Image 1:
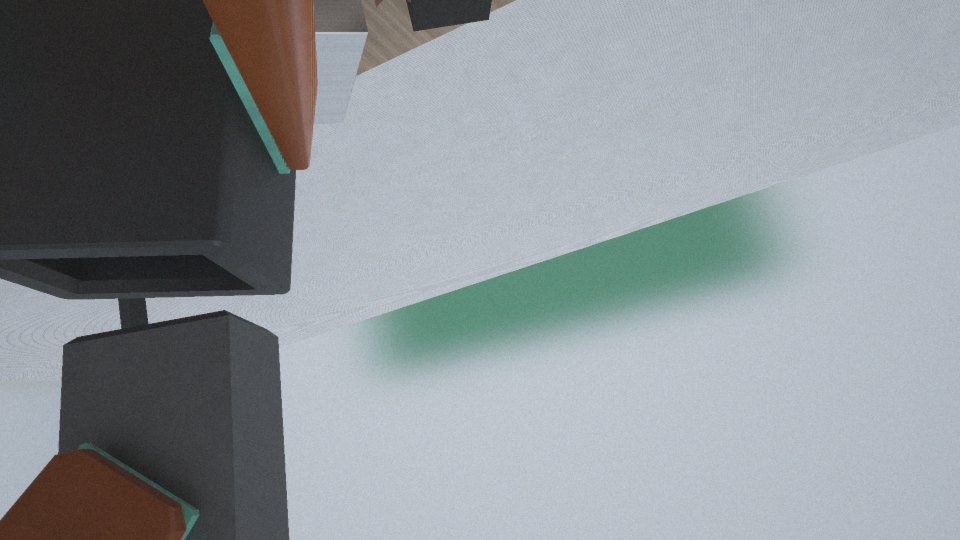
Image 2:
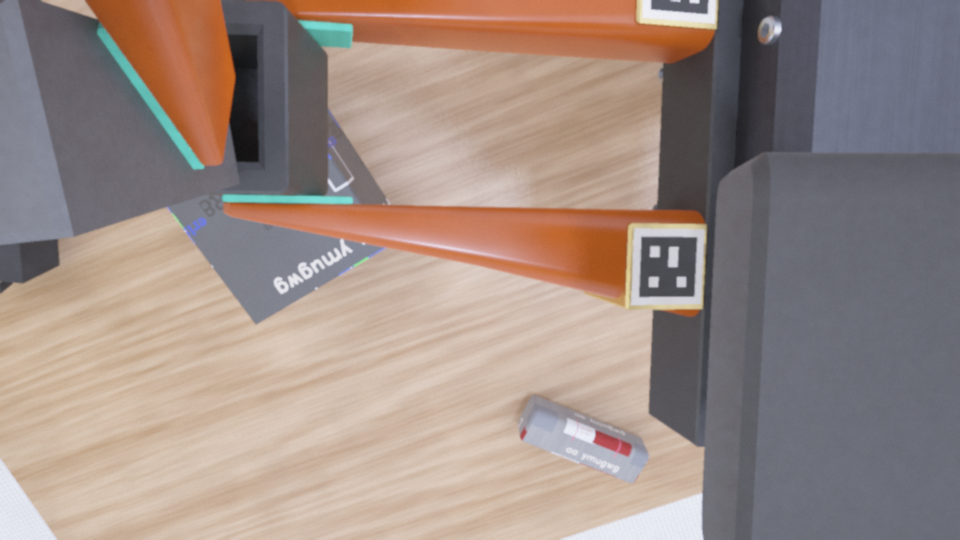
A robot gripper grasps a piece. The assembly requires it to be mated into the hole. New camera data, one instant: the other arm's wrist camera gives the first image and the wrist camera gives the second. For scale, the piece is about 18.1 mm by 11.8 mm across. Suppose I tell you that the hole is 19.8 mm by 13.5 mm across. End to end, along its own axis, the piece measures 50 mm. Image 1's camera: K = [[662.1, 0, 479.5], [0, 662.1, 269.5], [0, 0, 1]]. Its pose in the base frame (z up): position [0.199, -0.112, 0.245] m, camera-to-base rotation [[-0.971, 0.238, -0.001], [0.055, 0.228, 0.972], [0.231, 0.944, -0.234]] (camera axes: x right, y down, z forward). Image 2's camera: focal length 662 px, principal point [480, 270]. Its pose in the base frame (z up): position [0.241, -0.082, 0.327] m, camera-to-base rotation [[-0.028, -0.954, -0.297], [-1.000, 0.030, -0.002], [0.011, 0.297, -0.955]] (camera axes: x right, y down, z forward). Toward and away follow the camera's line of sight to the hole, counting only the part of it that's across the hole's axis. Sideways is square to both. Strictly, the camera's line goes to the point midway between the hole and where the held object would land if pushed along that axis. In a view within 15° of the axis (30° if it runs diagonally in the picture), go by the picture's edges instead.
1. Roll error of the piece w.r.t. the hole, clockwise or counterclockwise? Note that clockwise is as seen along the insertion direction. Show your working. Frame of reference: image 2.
Across its tip, its midline runs from [178, 68] to [200, 181]
Matched to the hole, that would run from [185, 68] to [193, 181]
So it's rolled about 7° counterclockwise
So: Counterclockwise

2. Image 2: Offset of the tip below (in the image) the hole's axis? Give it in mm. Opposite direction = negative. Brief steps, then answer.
Tip at [189, 126], hole at [211, 96]
Gap along the axis ≈ 6.4 mm
Pushed straight in, it lands at [206, 131]
Its miss has a component of 33.9 px toward the bottom of the picture
Scale that way ≈ 6.41 px/mm
Offset = 33.9 / 6.41 = 5.3 mm
So: 5.3

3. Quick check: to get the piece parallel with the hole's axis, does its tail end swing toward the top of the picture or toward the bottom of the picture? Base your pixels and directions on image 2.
Up

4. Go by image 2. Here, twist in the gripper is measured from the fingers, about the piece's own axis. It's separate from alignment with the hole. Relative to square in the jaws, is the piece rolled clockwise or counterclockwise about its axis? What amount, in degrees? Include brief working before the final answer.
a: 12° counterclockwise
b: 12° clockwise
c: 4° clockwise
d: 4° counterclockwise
Across its tip, its midline runs from [178, 68] to [200, 181]
Square in the fingers, that would run from [183, 68] to [196, 181]
So it's rolled about 4° counterclockwise
So: d

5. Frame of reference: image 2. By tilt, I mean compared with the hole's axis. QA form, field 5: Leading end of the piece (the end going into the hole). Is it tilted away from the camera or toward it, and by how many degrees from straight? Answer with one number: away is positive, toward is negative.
6°

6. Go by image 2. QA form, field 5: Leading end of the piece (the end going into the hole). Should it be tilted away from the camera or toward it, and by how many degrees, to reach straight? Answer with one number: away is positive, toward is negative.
-6°
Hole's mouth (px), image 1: [132, 276]
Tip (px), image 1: [177, 332]
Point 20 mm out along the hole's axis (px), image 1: [112, 461]
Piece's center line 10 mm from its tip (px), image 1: [178, 423]
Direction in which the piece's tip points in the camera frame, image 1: [-0.15, -0.94, 0.30]
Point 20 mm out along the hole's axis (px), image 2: [151, 70]
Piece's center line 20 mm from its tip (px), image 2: [131, 126]
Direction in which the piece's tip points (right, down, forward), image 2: [-0.08, -0.21, 0.97]
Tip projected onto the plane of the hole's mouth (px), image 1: [182, 277]
